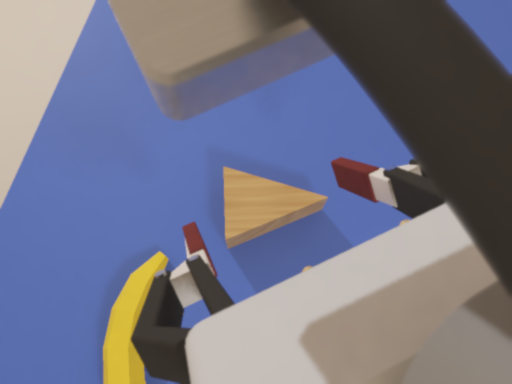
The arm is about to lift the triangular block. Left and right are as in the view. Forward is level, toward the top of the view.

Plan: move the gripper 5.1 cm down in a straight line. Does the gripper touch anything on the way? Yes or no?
No
